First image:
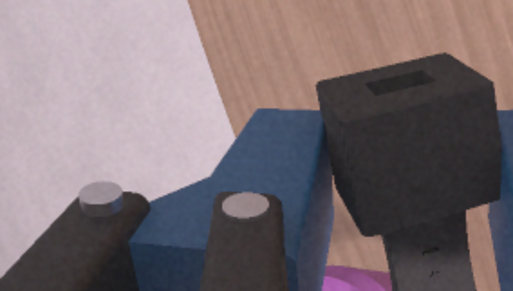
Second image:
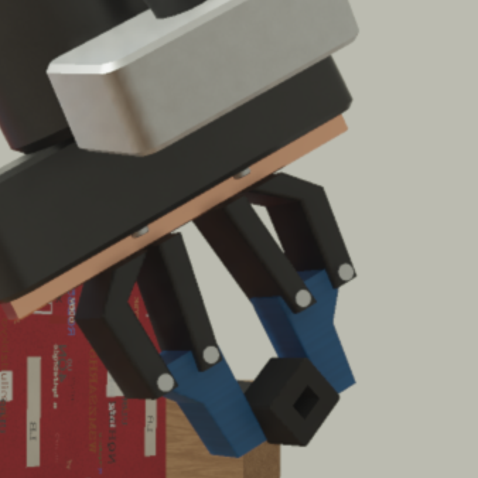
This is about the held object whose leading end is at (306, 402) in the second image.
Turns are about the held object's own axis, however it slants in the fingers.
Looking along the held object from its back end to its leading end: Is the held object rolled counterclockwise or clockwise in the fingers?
Clockwise

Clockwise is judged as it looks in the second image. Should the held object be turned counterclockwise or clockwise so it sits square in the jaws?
Clockwise

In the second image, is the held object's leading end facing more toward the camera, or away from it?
Toward
